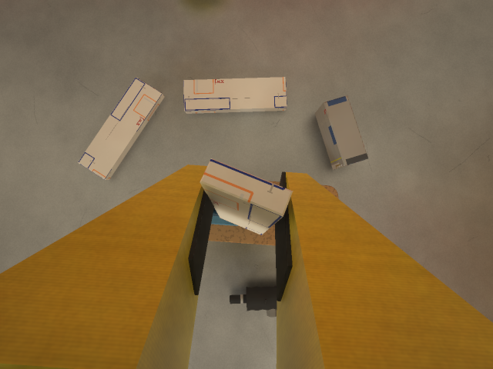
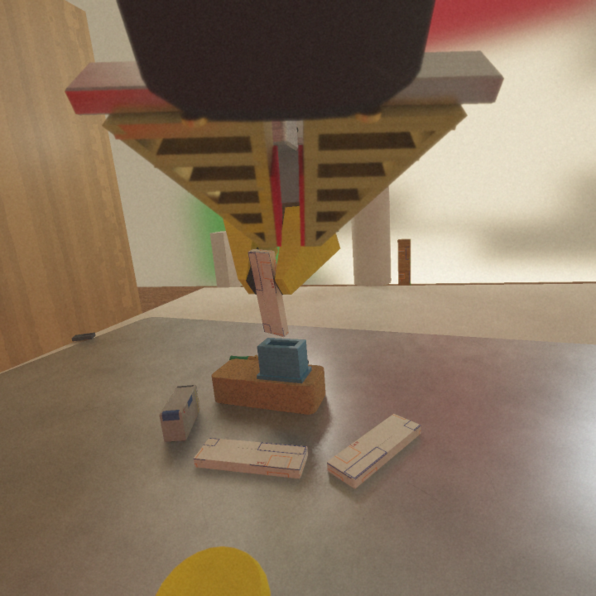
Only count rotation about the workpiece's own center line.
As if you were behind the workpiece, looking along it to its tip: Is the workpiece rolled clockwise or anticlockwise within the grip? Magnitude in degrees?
Clockwise, 18.3 degrees

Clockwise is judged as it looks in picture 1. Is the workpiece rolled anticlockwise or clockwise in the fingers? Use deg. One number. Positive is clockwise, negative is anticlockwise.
18.3

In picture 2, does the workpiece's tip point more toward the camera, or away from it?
Away

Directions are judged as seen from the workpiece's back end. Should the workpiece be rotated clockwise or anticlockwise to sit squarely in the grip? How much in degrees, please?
Anticlockwise, 18.3 degrees

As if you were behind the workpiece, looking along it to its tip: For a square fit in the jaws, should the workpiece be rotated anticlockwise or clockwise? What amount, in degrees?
Anticlockwise, 18.3 degrees
